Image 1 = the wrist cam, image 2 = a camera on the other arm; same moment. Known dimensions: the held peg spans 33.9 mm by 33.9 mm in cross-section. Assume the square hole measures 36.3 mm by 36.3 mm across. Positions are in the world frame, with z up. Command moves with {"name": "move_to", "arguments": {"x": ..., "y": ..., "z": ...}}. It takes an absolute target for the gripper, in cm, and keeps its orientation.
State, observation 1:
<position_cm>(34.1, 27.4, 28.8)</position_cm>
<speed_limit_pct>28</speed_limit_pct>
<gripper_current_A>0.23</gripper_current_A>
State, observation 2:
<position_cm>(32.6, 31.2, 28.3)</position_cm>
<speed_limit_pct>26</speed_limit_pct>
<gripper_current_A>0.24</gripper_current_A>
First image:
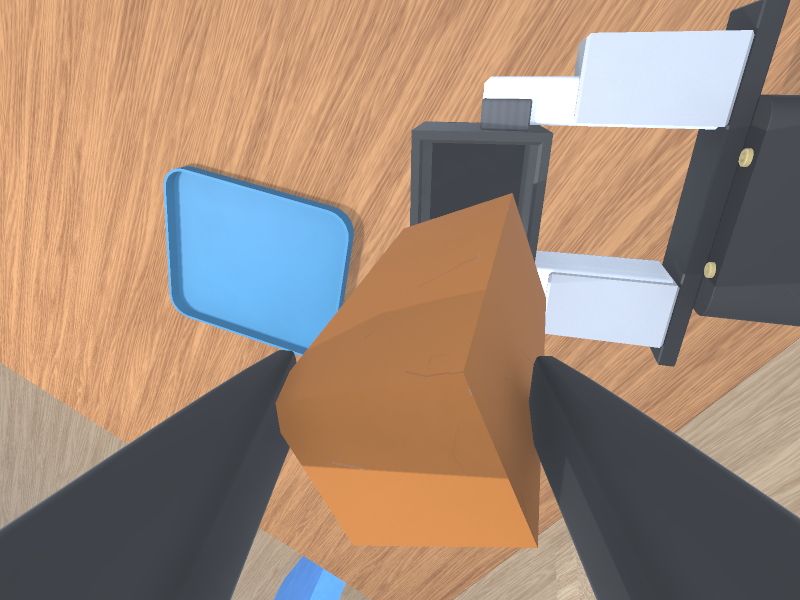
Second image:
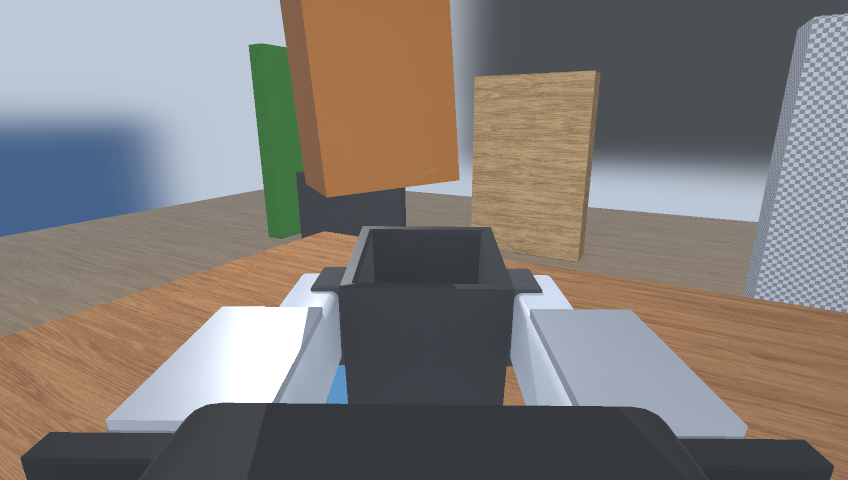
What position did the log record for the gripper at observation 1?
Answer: (34.1, 27.4, 28.8)

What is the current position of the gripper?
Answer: (32.6, 31.2, 28.3)
